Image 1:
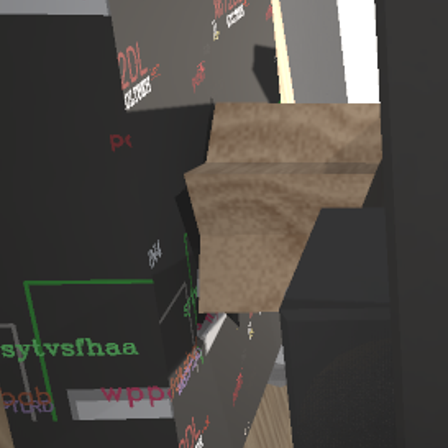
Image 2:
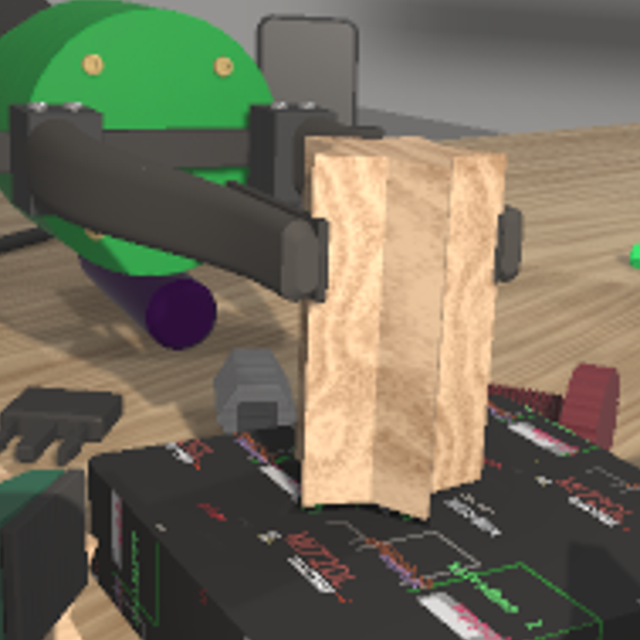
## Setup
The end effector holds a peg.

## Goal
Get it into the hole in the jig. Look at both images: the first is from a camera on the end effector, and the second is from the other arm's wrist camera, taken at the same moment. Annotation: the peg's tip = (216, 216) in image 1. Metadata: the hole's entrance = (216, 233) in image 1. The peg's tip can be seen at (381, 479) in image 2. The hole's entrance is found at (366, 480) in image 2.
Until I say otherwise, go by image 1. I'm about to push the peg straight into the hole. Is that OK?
No. Twist the peg 5.0 deg counterclockwise, as seen from its back end. Shift the peg 3 mm down in the image. Then guide it straight in.
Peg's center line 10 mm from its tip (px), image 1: (275, 215)
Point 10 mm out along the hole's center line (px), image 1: (275, 232)
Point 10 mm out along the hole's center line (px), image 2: (368, 432)
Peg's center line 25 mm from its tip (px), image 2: (388, 357)
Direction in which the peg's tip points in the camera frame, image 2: [-0.07, 0.95, 0.30]
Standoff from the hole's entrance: 0 mm
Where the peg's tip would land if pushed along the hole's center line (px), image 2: (381, 480)
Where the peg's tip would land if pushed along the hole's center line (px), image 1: (216, 216)
